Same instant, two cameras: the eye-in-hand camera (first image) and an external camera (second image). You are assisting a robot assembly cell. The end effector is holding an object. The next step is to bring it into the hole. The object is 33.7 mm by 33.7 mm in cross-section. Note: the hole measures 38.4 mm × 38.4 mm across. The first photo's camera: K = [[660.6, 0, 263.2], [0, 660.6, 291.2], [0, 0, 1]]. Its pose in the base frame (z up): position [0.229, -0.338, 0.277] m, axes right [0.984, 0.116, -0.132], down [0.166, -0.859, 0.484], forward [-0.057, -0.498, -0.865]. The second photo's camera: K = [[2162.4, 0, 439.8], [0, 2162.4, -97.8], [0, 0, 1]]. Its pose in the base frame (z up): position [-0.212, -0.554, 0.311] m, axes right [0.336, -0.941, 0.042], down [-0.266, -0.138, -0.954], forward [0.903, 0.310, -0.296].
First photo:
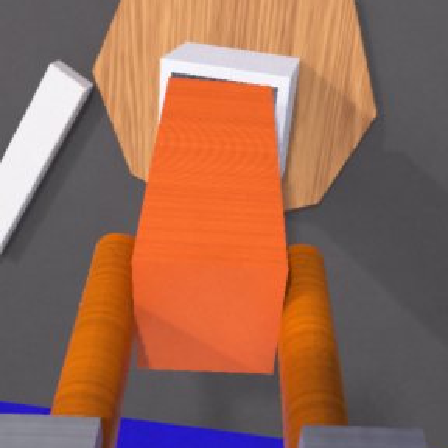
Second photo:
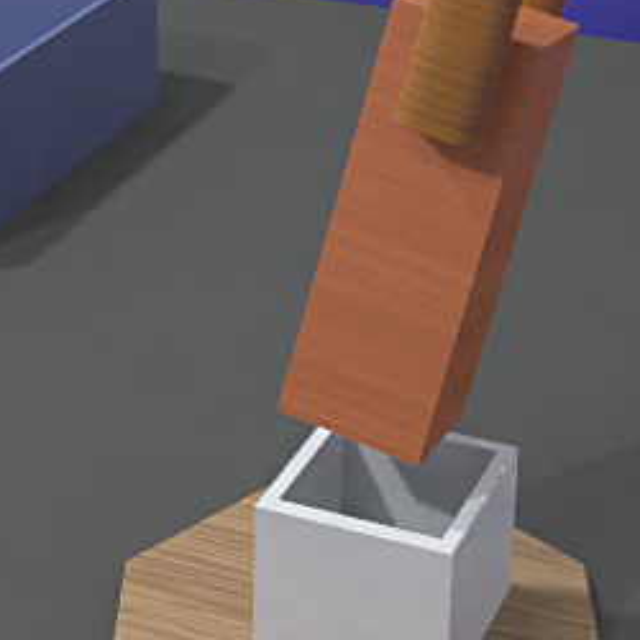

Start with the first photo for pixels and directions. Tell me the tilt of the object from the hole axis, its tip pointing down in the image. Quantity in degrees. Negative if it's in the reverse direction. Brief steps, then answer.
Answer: Tip at (217, 128)
50 mm back along its center line: (213, 210)
If it were straight, that would be at (183, 177)
The difference has a component of 33.6 px down in the image
At about 3.37 px/mm, that's 33.6 / 3.37 = 10.0 mm
Its rear end leans asin(10.0 / 50) = 12° that way, so its tip points up in the image
Answer: -12
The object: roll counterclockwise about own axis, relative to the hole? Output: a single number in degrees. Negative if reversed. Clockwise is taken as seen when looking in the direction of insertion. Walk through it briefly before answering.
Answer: Across its tip, its midline runs from (168, 125) to (266, 132)
Matched to the hole, that would run from (168, 124) to (266, 132)
So it's rolled about 1° counterclockwise
Answer: 1
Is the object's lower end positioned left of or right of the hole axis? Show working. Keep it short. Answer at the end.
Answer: Tip at (217, 128), hole at (219, 133)
Gap along the axis ≈ 13.5 mm
Pushed straight in, it lands at (225, 118)
Its miss has a component of 5.6 px right
Scale that way ≈ 2.72 px/mm
Offset = 5.6 / 2.72 = 2.1 mm
Answer: right
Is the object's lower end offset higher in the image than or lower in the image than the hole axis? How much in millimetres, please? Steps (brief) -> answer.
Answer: Tip at (217, 128), hole at (219, 133)
Gap along the axis ≈ 13.5 mm
Pushed straight in, it lands at (225, 118)
Its miss has a component of 14.8 px up in the image
Scale that way ≈ 2.75 px/mm
Offset = 14.8 / 2.75 = 5.4 mm
Answer: higher, 5.4 mm
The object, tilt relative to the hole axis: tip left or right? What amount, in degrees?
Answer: left, 9 deg
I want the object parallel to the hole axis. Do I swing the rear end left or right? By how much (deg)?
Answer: left, 9 deg
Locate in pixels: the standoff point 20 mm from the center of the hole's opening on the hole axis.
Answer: (208, 149)
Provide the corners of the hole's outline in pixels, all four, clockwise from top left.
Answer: (170, 71), (278, 87), (265, 190), (166, 174)
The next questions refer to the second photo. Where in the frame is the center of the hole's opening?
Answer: (390, 474)
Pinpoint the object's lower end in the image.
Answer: (371, 413)
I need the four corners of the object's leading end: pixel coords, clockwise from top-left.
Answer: (277, 409), (329, 363), (462, 416), (417, 467)
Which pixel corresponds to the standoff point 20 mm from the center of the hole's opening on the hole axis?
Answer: (393, 396)
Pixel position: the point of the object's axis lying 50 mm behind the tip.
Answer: (431, 208)
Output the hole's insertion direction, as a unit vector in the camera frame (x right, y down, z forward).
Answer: [-0.04, 0.95, 0.30]
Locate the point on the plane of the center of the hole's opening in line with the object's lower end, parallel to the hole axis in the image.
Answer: (369, 466)
